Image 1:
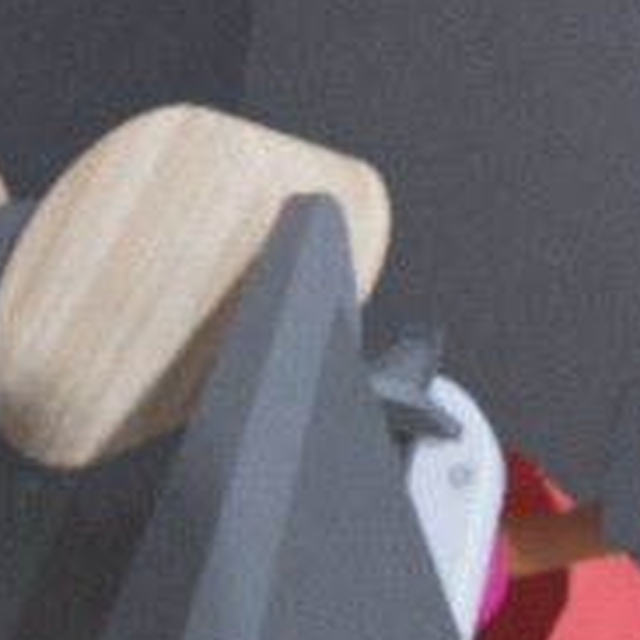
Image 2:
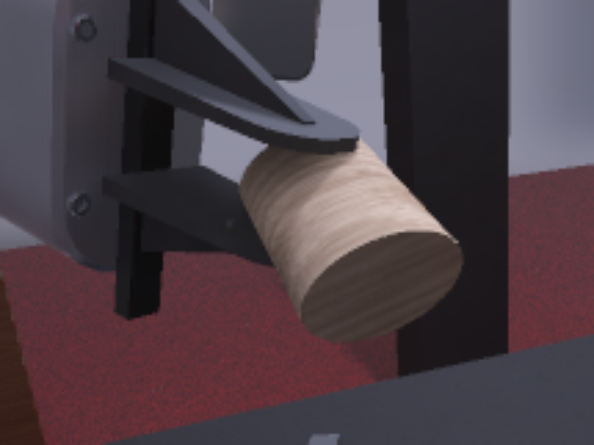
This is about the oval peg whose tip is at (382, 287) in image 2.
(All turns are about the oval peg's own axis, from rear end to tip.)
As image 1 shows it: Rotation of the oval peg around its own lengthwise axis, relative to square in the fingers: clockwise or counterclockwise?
Clockwise
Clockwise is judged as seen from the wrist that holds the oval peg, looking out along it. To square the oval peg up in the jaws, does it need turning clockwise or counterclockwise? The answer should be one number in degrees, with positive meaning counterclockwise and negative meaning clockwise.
30
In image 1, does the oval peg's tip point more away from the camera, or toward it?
Away
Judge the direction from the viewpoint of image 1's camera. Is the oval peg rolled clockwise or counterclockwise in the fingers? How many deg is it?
Clockwise, 30°
